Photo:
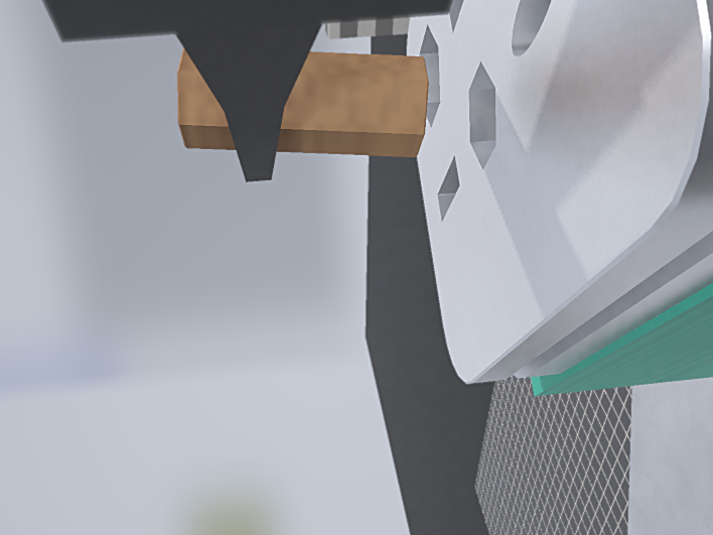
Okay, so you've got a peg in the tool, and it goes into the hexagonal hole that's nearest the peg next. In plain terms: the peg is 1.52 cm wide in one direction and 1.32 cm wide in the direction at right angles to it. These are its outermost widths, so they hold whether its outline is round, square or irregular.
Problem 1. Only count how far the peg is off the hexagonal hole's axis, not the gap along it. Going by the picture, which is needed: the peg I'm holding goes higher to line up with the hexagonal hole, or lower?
lower
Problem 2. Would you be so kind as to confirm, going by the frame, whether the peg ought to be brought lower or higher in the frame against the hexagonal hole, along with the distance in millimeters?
Lower, 2.1 mm
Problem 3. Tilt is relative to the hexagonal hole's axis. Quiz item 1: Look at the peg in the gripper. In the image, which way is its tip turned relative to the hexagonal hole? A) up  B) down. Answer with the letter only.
B
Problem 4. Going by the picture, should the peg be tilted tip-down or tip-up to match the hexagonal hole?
tip-up
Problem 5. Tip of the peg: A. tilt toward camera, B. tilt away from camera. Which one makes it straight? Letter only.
B
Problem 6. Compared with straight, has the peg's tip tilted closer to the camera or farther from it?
Closer to the camera.
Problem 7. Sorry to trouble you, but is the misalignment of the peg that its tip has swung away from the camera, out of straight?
No
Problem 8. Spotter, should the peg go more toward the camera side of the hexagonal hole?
Yes
